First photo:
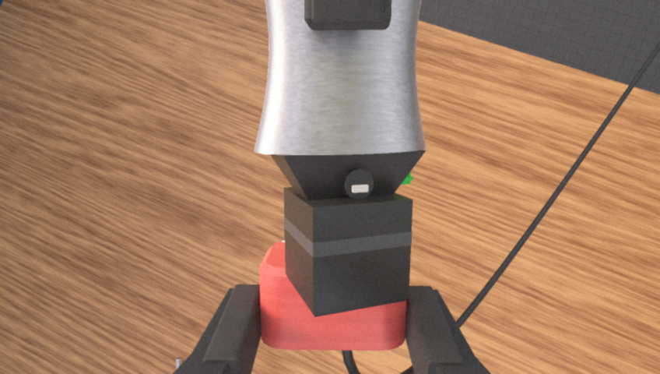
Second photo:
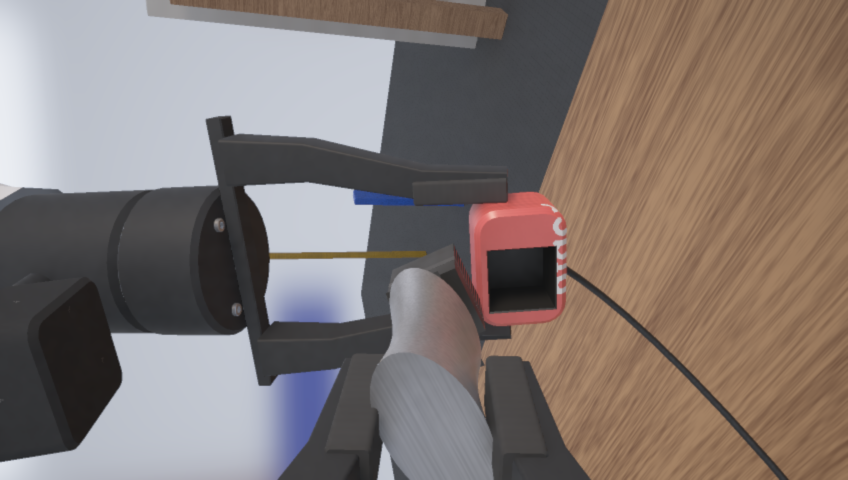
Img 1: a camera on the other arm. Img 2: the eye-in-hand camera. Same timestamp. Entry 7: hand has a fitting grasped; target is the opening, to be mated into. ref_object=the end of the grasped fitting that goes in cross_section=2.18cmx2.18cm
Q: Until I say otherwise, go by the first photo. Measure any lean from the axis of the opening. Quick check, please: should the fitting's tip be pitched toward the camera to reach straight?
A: Yes

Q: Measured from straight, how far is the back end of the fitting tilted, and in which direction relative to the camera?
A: 2°, toward the camera

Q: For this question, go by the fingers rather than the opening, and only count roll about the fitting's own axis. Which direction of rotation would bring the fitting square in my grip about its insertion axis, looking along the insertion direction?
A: Clockwise

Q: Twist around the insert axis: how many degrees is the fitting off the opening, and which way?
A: 21°, counterclockwise

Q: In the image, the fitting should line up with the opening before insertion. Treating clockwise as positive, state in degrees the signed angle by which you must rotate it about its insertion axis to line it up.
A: +21°

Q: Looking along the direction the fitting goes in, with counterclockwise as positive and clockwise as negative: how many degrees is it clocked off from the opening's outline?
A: 21°

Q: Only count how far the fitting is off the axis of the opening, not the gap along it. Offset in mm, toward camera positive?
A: 28.5 mm

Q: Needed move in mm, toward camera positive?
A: -28.5 mm
